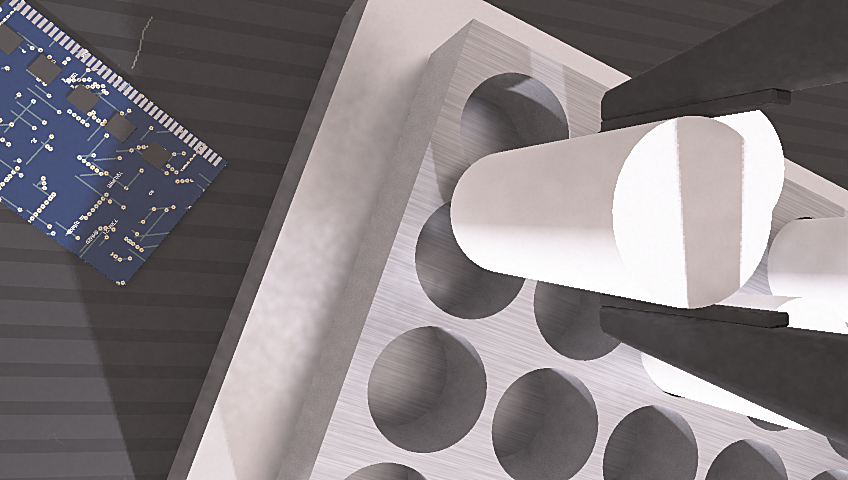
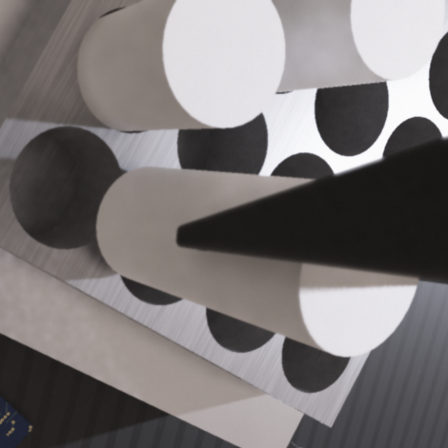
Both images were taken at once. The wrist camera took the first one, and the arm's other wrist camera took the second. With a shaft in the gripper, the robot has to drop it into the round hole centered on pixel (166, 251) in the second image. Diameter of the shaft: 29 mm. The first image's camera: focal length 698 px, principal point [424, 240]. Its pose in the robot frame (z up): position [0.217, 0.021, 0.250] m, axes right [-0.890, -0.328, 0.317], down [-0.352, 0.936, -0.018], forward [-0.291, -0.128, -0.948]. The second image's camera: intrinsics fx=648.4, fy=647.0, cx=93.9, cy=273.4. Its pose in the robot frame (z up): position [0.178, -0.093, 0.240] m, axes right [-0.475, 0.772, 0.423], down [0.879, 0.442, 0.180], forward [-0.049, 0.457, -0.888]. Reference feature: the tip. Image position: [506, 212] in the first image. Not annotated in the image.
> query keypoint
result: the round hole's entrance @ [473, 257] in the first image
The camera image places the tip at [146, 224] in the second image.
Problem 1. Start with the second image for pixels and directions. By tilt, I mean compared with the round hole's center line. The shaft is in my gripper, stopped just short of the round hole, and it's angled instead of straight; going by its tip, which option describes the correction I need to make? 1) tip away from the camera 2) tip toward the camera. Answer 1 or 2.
1
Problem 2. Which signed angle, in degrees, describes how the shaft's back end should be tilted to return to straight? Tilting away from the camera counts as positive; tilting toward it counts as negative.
-3°
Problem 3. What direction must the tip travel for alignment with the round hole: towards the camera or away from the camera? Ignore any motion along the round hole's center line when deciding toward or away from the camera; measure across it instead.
away
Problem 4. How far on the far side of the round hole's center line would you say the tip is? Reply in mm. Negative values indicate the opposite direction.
-11.4
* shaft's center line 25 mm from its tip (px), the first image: [558, 212]
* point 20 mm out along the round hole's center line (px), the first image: [508, 258]
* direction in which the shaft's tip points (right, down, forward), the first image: [-0.32, -0.04, 0.95]
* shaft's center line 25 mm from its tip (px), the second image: [208, 237]
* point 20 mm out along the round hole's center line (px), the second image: [209, 263]
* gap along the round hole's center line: 5.5 mm
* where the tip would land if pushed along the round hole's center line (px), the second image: [136, 221]
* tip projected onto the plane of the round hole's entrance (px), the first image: [497, 213]
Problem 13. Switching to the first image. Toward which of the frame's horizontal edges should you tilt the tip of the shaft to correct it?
Toward the bottom edge
